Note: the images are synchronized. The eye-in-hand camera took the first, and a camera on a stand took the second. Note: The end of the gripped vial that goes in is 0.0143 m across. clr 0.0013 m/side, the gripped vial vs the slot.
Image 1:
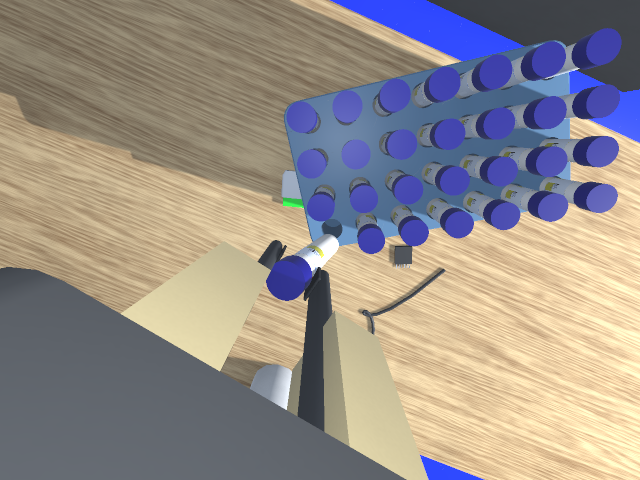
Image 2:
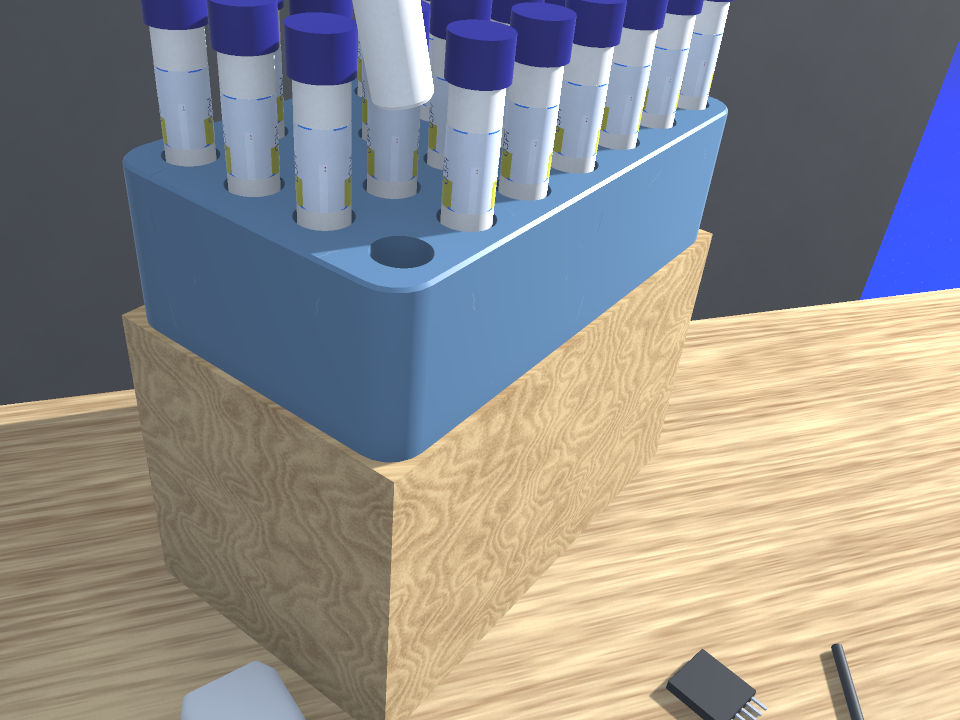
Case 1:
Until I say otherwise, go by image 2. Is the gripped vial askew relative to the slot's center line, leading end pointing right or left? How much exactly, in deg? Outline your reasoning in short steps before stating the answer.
Leading end at (403, 99)
10 mm back along its center line: (395, 55)
If it were straight, that would be at (405, 55)
The difference has a component of 9.2 px left
At about 4.57 px/mm, that's 9.2 / 4.57 = 2.0 mm
Its rear end leans asin(2.0 / 10) = 12° that way, so its leading end points right
Final answer: Right, 12°

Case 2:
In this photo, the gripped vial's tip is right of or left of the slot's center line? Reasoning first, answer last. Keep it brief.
Leading end at (403, 99), slot at (401, 251)
Gap along the axis ≈ 39.6 mm
Pushed straight in, it lands at (398, 253)
Its miss has a component of 3.2 px left
Scale that way ≈ 3.98 px/mm
Offset = 3.2 / 3.98 = 0.8 mm
Final answer: Left

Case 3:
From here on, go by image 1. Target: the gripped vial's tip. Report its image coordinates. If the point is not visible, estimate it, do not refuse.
(328, 244)

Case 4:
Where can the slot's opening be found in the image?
(331, 229)

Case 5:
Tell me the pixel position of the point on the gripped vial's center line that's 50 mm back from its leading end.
(309, 260)

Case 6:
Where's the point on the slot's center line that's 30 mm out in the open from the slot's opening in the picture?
(330, 240)

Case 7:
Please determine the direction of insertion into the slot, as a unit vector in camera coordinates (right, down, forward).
[0.06, -0.28, 0.96]

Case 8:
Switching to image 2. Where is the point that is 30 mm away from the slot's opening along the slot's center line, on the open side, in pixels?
(405, 138)

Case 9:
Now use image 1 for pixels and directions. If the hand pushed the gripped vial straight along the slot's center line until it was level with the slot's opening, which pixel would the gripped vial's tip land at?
(330, 229)

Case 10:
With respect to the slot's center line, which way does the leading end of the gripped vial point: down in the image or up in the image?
Down

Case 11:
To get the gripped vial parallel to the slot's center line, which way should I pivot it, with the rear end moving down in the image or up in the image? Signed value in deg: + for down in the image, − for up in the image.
7
